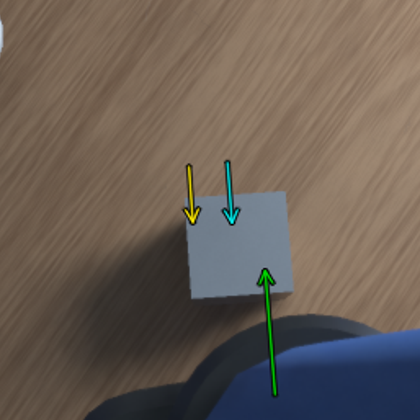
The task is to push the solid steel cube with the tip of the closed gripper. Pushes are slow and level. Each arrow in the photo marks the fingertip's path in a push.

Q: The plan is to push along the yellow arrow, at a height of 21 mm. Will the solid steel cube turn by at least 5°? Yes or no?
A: Yes
